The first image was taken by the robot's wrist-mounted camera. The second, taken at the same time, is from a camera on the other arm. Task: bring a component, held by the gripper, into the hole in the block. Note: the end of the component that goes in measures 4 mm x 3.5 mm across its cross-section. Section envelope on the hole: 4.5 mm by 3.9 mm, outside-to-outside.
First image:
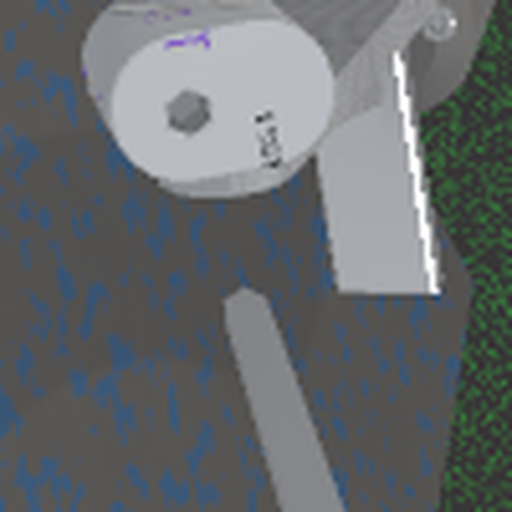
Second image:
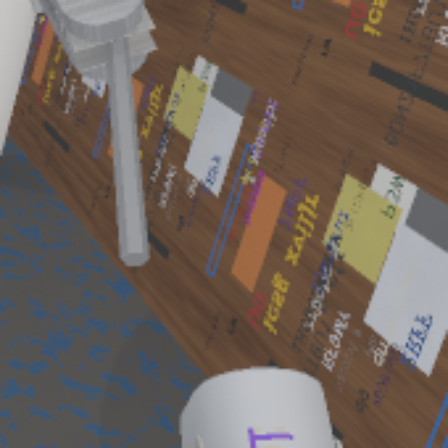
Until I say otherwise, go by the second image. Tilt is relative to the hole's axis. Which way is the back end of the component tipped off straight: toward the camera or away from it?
The back end is tipped away from the camera.
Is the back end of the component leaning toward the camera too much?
No
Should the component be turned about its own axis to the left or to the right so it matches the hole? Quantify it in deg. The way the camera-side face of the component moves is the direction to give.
Can't tell exactly from this view: probably between 18 degrees left and 11 degrees right. A closer look or another angle would help.
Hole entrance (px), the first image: (189, 114)
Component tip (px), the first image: (245, 309)
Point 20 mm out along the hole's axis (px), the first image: (241, 186)
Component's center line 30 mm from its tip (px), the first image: (308, 499)
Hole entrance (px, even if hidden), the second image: (235, 414)
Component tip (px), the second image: (135, 259)
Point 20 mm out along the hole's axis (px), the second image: (212, 259)
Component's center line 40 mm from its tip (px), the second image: (118, 59)
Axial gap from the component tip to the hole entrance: 20 mm
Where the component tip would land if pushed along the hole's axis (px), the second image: (148, 415)
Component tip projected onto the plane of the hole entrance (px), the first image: (192, 221)
